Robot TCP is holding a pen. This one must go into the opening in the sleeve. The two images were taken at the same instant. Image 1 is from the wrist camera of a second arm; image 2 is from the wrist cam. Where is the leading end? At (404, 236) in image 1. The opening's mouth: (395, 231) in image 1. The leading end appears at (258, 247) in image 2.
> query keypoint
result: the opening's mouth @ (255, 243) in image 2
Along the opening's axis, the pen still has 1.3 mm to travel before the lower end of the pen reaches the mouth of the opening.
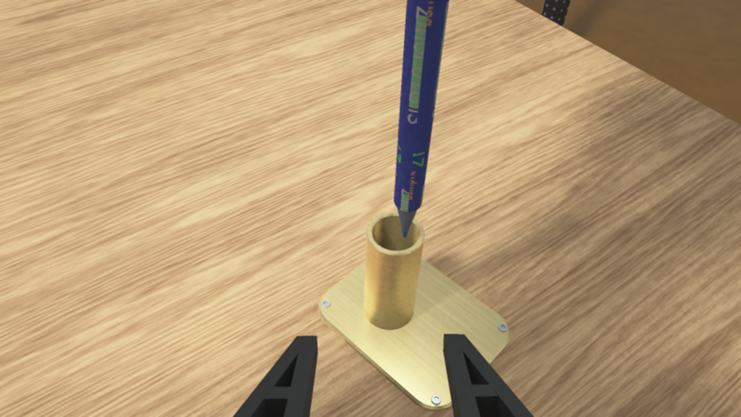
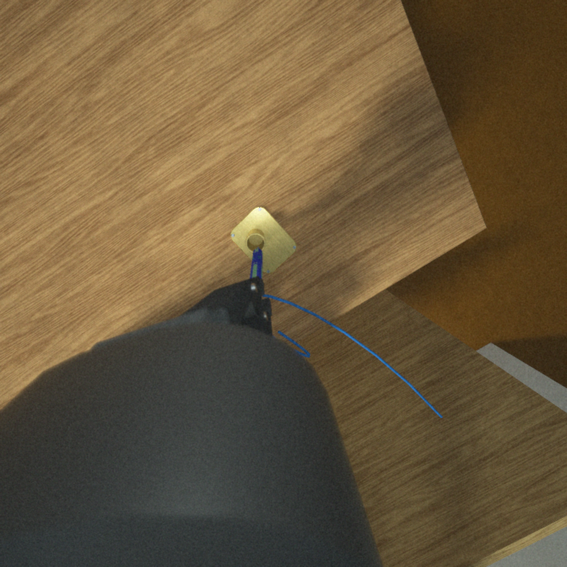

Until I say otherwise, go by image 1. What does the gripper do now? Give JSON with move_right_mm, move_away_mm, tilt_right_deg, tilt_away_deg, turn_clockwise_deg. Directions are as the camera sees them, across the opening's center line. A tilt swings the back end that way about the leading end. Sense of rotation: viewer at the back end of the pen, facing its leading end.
{"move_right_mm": -3.4, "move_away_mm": 3.2, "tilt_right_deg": 0, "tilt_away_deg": 7, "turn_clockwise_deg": 0}
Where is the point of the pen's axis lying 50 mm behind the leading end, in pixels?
(413, 140)
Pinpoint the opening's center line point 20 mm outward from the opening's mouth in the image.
(398, 192)
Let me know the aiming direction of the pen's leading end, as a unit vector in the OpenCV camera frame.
[-0.01, 0.59, 0.80]
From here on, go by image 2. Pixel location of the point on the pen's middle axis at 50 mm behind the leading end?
(257, 262)
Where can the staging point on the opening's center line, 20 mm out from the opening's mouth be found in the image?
(255, 246)
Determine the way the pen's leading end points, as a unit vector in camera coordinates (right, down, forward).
[-0.06, -0.39, 0.92]
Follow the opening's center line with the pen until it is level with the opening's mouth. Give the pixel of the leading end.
(258, 247)
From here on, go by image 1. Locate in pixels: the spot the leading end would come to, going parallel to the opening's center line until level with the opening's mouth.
(404, 239)
